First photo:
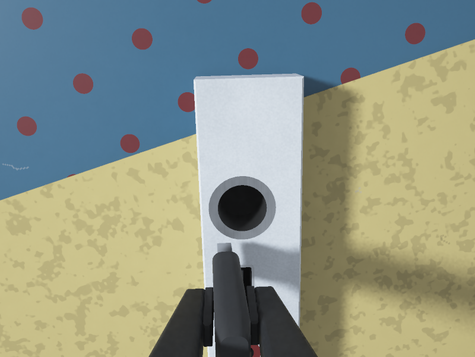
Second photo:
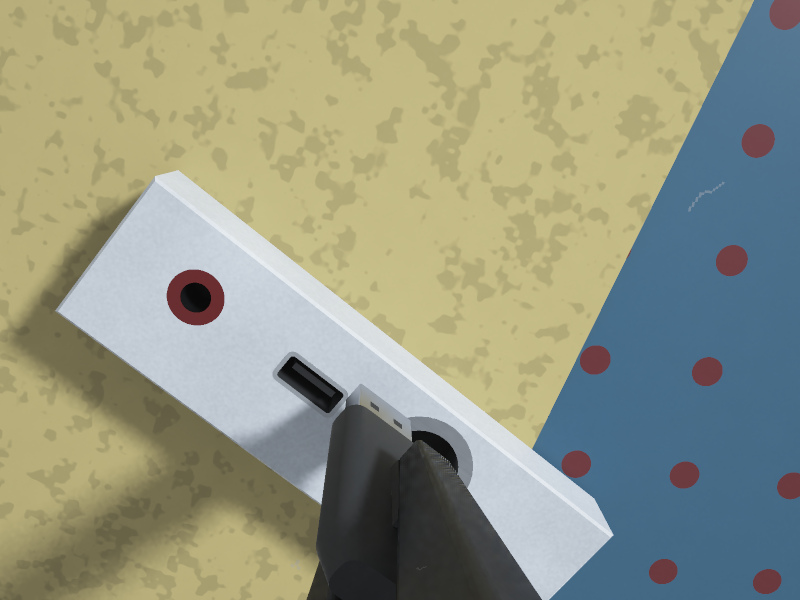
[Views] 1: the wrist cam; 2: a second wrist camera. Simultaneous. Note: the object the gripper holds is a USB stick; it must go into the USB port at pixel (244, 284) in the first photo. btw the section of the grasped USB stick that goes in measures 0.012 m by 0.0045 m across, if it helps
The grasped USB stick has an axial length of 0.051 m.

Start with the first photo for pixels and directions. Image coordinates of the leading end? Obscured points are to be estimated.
[224, 260]

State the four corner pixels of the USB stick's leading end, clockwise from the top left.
[216, 243], [231, 242], [232, 277], [218, 278]

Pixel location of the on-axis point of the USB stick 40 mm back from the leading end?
[231, 333]

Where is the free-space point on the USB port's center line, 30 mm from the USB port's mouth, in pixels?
[249, 342]

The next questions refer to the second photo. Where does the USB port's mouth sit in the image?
[310, 384]

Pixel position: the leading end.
[378, 410]

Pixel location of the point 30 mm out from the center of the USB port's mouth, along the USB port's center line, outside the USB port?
[289, 454]

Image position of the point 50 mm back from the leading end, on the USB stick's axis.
[377, 594]

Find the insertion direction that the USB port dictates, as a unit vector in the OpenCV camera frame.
[0.00, -0.24, 0.97]

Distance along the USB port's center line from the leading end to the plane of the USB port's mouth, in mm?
6 mm

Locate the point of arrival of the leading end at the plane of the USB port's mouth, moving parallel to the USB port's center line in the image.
[378, 398]

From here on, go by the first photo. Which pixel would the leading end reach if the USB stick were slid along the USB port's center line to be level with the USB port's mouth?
[224, 252]

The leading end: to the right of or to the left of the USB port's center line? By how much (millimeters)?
left, 6 mm

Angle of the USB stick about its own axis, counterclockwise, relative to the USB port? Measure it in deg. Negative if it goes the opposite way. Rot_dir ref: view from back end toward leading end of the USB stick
-0.3

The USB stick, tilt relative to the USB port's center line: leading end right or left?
left

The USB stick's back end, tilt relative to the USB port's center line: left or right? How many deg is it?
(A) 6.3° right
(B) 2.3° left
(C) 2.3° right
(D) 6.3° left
C

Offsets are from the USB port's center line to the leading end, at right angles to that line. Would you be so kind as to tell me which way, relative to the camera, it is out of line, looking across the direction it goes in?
Toward the camera

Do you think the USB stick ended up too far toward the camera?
Yes

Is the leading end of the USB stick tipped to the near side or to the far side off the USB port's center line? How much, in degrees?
far side, 3.0°

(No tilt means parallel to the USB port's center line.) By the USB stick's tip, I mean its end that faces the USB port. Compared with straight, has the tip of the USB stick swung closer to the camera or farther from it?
farther
